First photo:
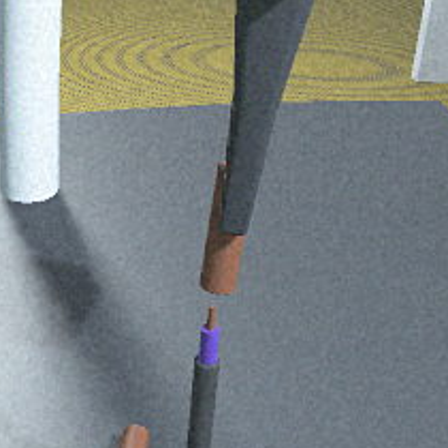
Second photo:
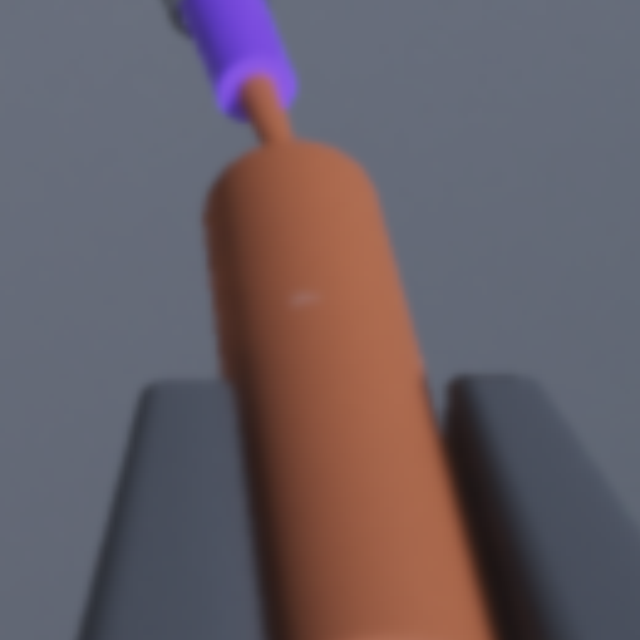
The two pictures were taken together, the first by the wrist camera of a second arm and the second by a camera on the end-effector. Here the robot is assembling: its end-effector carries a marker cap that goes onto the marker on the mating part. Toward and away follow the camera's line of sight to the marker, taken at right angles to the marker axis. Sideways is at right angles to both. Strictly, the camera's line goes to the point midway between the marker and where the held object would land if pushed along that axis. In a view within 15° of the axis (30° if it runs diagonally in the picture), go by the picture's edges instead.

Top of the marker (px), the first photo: (212, 307)
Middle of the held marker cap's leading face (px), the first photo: (217, 286)
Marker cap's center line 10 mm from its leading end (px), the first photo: (221, 258)
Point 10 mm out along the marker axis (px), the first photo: (215, 281)
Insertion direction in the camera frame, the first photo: [-0.07, 0.76, 0.64]
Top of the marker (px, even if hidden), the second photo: (284, 158)
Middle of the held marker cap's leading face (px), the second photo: (290, 214)
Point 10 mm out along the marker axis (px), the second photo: (321, 250)
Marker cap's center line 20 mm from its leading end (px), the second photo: (329, 420)
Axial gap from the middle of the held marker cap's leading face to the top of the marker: 7.1 mm
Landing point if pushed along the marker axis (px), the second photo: (265, 151)
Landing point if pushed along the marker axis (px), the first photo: (215, 305)

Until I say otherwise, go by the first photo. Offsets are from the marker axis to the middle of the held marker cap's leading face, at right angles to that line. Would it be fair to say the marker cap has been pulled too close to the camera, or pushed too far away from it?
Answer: pushed

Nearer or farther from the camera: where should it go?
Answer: nearer

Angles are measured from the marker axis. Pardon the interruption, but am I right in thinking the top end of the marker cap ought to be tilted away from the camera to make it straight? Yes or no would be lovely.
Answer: No

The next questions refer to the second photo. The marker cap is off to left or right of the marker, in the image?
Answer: Left

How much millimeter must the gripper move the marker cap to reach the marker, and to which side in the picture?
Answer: 1.1 mm to the right

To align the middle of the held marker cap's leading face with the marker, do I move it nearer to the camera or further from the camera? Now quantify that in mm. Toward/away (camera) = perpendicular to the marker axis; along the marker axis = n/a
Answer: 1.3 mm further

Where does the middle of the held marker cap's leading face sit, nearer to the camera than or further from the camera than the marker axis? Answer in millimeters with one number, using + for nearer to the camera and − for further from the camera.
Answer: 1.3
